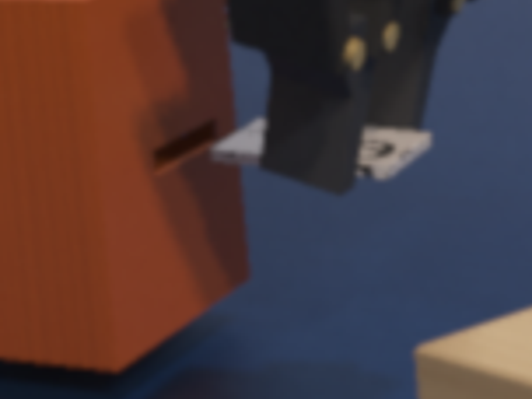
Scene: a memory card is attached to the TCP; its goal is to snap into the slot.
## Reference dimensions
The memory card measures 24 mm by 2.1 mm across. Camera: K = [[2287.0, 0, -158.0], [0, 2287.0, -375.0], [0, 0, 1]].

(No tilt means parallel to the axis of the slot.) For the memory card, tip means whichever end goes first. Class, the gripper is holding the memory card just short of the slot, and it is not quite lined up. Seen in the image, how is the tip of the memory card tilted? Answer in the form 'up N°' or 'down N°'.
up 2.5°
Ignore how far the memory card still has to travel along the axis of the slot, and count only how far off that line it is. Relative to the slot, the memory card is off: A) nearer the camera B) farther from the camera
B
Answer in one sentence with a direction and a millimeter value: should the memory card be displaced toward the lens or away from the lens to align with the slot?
It should be displaced 5 mm toward the lens.
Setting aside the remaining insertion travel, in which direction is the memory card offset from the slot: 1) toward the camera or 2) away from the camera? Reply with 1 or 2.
2
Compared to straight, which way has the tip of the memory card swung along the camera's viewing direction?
Toward the camera
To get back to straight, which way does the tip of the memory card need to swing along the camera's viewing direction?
Away from the camera
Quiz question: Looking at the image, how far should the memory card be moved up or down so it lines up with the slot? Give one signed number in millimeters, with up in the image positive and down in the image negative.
-2 mm
